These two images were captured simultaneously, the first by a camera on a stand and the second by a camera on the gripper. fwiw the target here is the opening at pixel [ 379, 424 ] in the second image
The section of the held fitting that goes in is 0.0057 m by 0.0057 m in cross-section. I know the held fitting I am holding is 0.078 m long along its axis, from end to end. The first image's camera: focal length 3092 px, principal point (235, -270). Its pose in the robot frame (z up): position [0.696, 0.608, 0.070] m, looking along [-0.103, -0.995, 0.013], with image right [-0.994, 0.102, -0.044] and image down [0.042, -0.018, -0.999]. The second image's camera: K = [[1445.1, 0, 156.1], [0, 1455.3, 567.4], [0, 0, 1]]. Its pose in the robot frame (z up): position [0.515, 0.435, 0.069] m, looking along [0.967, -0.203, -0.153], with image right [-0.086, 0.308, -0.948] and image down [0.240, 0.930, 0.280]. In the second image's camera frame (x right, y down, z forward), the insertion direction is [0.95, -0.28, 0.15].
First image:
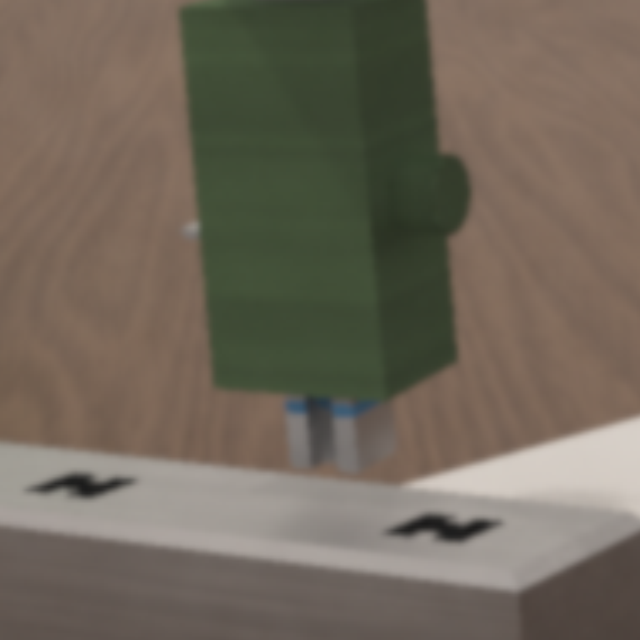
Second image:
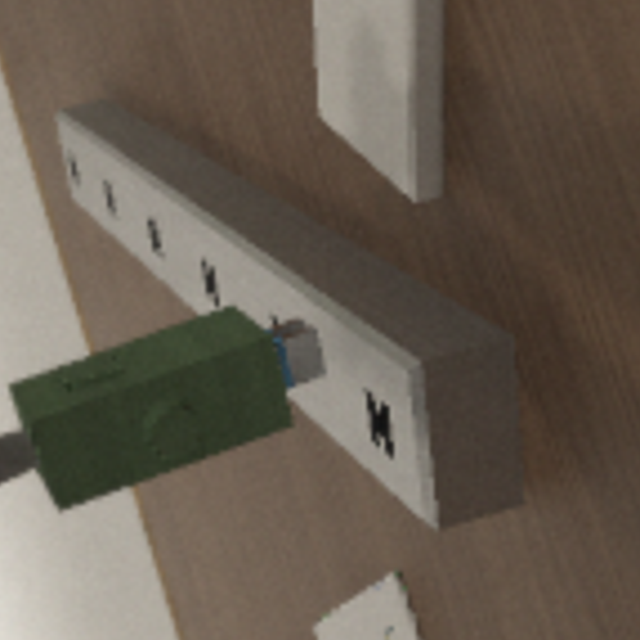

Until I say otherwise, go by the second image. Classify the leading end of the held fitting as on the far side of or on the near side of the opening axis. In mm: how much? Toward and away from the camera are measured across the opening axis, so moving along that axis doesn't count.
8.5 mm to the far side
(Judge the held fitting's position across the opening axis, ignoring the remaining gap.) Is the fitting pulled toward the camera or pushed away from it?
pushed
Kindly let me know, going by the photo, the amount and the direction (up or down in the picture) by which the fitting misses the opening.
Up, 10.4 mm
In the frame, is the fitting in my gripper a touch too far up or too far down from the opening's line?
up
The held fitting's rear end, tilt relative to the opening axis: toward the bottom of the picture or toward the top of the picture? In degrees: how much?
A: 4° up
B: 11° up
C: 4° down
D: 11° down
C
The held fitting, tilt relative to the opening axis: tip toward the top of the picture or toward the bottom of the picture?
Up
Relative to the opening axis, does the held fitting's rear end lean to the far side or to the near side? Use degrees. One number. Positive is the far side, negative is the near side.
2
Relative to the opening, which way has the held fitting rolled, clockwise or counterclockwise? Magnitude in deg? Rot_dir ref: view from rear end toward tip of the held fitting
2° counterclockwise
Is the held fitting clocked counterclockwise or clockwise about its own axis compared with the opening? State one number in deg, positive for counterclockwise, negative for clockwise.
2
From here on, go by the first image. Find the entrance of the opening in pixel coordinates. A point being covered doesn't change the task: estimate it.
(443, 527)
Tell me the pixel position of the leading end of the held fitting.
(344, 459)
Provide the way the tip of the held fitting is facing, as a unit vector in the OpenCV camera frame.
[0.09, 0.99, 0.05]
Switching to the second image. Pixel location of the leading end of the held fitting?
(313, 345)
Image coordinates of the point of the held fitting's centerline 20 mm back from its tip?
(150, 404)
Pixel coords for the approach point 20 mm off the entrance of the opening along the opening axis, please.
(207, 474)
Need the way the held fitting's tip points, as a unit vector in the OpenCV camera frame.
[0.93, -0.35, 0.11]
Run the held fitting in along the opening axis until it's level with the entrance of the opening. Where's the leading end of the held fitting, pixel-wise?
(332, 340)
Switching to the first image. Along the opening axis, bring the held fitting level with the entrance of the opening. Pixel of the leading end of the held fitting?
(345, 491)
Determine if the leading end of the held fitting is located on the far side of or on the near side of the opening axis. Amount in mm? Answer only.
11.6 mm to the far side
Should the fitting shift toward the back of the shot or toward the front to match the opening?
Toward the front
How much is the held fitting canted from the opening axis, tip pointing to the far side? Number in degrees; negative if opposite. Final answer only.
4
